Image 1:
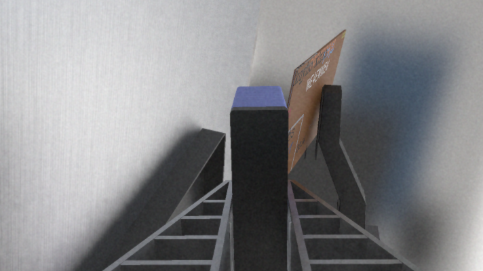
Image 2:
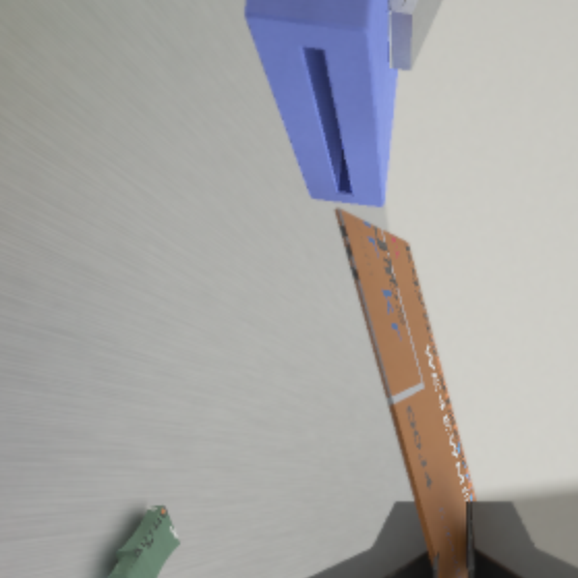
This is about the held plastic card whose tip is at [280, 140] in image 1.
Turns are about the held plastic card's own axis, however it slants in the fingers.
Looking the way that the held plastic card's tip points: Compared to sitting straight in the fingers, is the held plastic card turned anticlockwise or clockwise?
Anticlockwise
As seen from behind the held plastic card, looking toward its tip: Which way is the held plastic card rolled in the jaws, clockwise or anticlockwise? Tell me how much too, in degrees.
Anticlockwise, 8°
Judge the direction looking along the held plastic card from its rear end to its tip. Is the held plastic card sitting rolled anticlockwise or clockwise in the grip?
Anticlockwise
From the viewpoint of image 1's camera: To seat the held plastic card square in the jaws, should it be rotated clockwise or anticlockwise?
Anticlockwise
